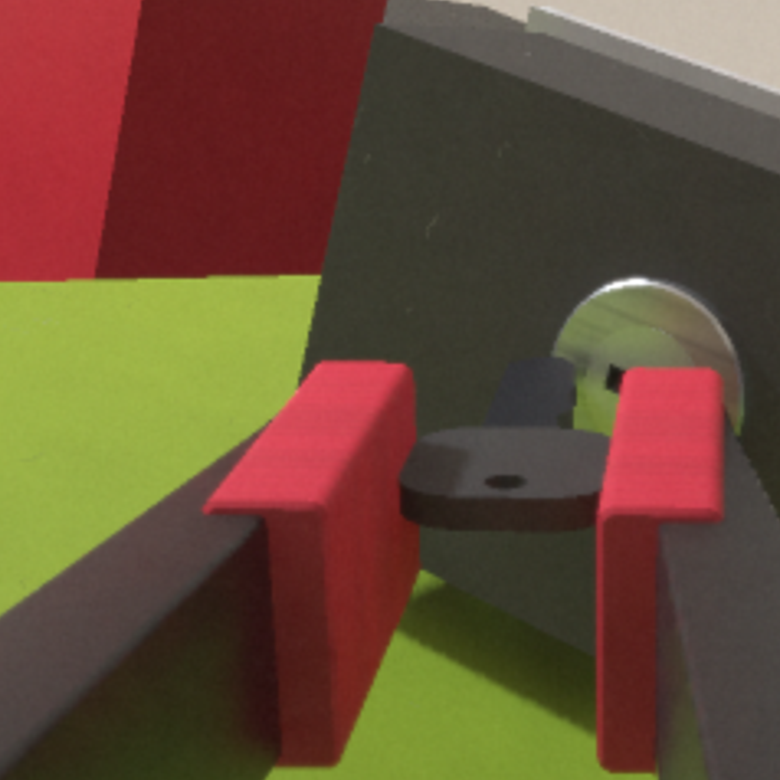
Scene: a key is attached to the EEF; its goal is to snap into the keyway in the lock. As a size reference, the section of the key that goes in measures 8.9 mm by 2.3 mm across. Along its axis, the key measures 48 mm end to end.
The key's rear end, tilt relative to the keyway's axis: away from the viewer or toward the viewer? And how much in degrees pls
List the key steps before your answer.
Leading end at [550, 366]
30 mm back along its center line: [522, 449]
If it were straight, that would be at [392, 407]
The difference has a component of 93.0 px toward the viewer
At about 8.24 px/mm, that's 93.0 / 8.24 = 11.3 mm
Its rear end leans asin(11.3 / 30) = 22° that way, so its leading end points away from the viewer
So: 22° toward
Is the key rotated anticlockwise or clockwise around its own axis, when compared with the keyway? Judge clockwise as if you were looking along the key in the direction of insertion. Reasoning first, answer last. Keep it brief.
Across its leading end, its midline runs from [538, 366] to [562, 366]
Matched to the keyway, that would run from [539, 363] to [561, 369]
So it's rolled about 15° anticlockwise
So: Anticlockwise
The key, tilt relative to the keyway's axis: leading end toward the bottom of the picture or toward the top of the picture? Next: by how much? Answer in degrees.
15° up
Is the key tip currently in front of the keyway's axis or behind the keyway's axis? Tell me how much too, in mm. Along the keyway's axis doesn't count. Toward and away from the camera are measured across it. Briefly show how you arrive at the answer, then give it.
Leading end at [550, 366], keyway at [642, 391]
Gap along the axis ≈ 0.9 mm
Pushed straight in, it lands at [554, 365]
Its miss has a component of 77.4 px away from the viewer
Scale that way ≈ 7.51 px/mm
Offset = 77.4 / 7.51 = 10.3 mm
So: 10.3 mm behind
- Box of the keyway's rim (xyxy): [603, 363, 682, 419]
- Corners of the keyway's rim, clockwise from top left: [610, 363], [682, 394], [675, 419], [603, 388]
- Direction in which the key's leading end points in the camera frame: [-0.01, -0.31, 0.95]
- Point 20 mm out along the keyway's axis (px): [549, 420]
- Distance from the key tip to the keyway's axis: 11.8 mm
